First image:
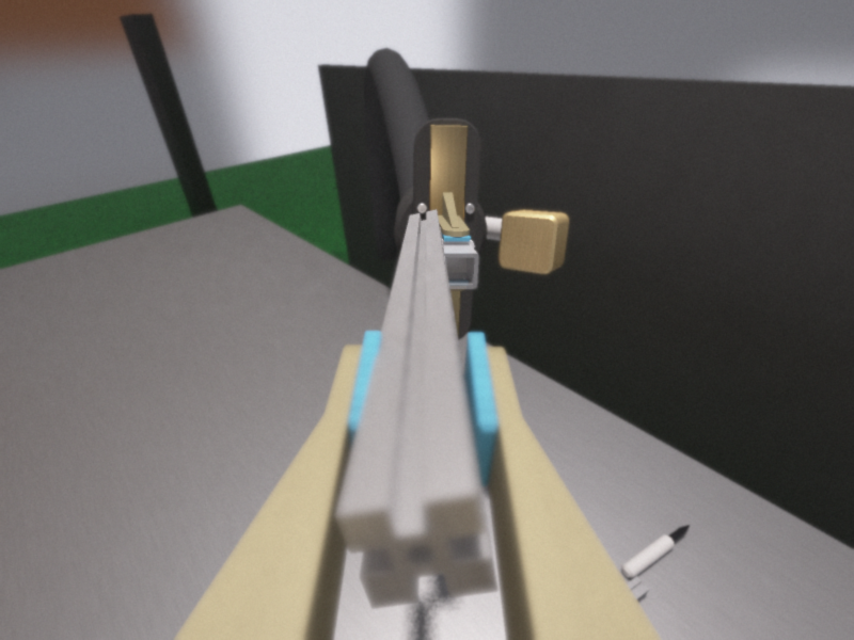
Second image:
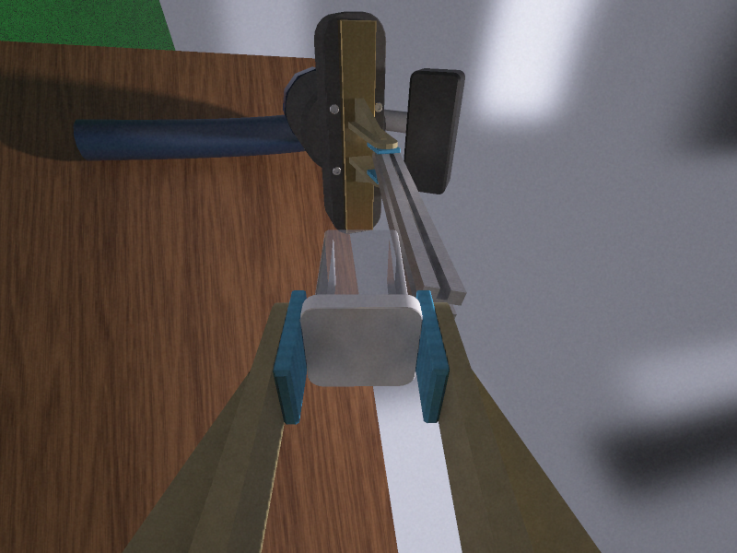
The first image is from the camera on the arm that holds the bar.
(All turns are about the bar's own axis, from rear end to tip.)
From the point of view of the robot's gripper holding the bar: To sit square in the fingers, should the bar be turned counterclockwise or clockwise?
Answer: Clockwise
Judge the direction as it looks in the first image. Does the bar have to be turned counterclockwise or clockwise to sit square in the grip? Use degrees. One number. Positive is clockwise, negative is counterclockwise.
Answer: 12.7
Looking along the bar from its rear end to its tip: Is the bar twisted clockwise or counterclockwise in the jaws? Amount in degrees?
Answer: Counterclockwise, 12.7 deg
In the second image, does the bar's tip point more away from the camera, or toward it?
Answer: Toward
